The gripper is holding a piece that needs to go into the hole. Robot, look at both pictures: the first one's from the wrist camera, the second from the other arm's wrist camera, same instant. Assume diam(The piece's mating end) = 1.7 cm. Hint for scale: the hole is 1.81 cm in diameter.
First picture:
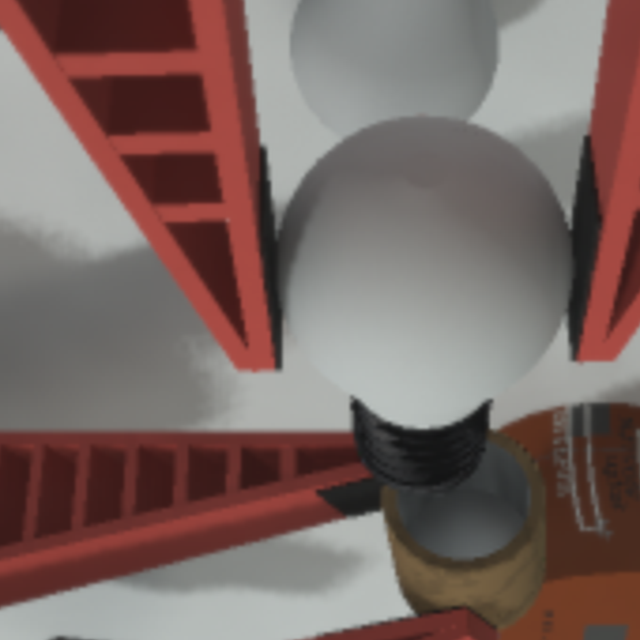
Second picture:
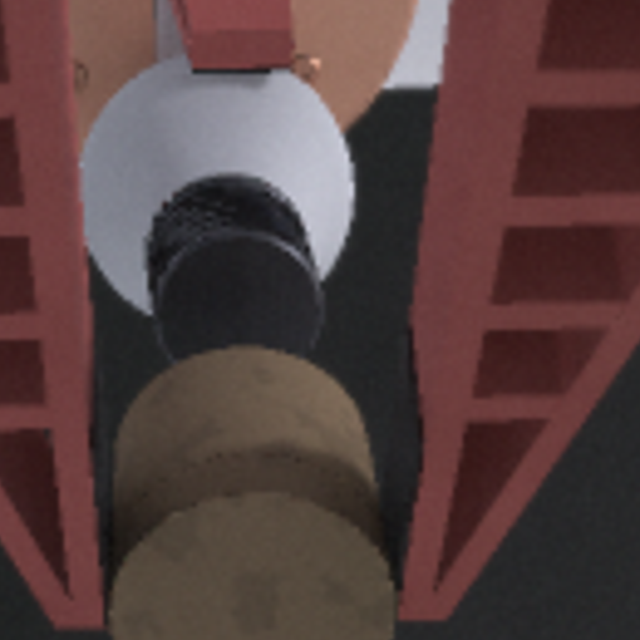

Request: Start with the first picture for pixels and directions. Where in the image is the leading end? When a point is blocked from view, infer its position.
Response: (420, 437)
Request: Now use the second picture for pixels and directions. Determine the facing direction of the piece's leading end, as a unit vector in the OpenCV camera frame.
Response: [0.05, 0.48, -0.87]
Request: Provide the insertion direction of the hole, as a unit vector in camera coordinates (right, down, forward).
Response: [0.01, 0.55, -0.83]
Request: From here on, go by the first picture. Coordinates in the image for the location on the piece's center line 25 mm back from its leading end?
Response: (422, 325)
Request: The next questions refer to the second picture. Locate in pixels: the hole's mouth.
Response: (241, 457)
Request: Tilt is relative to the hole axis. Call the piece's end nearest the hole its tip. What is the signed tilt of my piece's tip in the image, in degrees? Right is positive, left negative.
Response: 2°
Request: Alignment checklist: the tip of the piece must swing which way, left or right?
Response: left
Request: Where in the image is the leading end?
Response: (238, 314)
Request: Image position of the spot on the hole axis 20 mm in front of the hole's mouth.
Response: (233, 352)
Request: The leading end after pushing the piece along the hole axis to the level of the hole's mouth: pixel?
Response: (246, 411)
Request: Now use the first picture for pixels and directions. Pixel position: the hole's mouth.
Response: (463, 496)
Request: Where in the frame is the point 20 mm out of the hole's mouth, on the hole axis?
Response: (456, 428)
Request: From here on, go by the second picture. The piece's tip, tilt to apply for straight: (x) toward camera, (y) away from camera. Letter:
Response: y
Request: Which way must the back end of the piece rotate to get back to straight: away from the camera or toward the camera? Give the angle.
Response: Toward the camera, 4°
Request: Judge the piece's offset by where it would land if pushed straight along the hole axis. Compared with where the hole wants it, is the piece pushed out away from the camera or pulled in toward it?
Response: Pulled in
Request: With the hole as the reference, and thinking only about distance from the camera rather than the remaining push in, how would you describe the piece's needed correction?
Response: Further from the camera
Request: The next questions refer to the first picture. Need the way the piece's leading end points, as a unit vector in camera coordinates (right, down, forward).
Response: [0.02, 0.57, 0.82]
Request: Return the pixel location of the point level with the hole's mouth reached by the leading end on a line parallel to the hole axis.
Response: (429, 501)
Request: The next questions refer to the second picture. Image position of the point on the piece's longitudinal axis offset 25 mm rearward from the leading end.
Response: (221, 226)
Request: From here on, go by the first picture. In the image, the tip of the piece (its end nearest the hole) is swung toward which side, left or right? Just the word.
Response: left
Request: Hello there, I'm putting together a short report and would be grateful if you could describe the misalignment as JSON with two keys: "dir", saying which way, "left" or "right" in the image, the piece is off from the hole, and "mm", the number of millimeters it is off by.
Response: {"dir": "left", "mm": 4.7}
